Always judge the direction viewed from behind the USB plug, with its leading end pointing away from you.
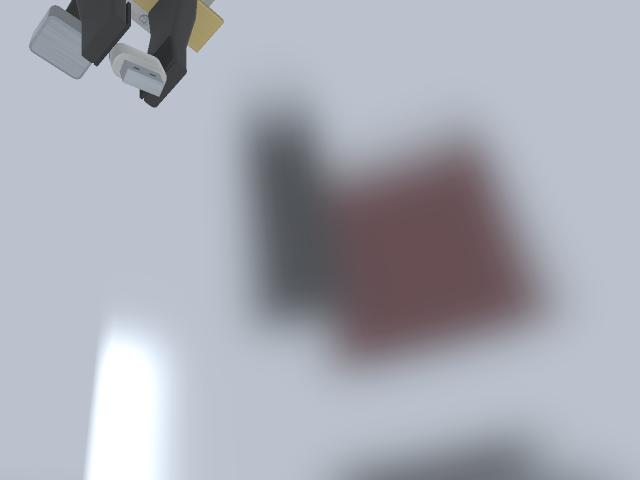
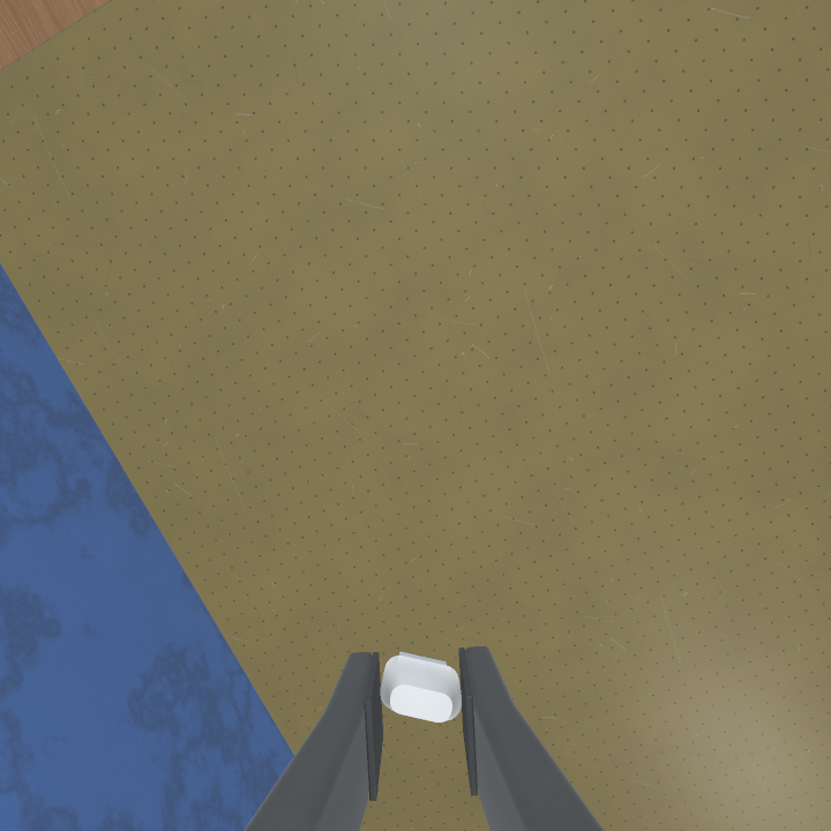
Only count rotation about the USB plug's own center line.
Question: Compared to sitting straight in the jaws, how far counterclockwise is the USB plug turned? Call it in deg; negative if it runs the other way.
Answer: -15
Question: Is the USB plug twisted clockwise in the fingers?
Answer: yes
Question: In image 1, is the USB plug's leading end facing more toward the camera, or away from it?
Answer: toward
